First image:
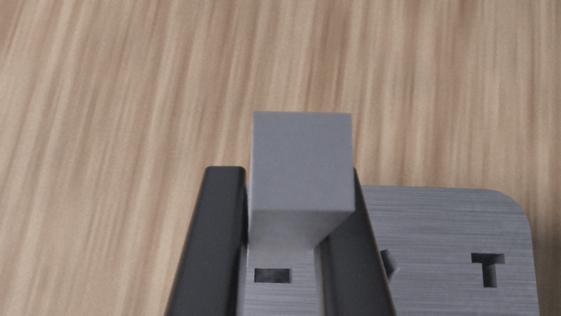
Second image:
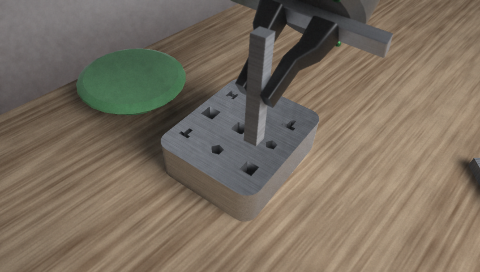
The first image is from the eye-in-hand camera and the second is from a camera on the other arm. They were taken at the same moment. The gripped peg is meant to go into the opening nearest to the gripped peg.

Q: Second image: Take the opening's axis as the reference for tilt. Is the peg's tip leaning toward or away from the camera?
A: It's leaning toward the camera.
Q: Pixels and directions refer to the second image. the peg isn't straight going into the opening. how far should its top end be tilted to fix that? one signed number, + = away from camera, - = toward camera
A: -3°
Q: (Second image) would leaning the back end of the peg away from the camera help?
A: no
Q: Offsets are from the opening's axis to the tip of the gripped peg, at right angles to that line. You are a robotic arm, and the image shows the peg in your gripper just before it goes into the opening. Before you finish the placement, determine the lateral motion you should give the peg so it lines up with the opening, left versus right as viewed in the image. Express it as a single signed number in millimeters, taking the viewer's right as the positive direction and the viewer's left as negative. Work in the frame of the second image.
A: -1 mm
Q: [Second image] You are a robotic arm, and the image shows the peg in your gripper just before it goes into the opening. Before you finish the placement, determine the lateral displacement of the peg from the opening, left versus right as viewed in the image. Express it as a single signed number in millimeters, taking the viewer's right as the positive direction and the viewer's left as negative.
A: +1 mm
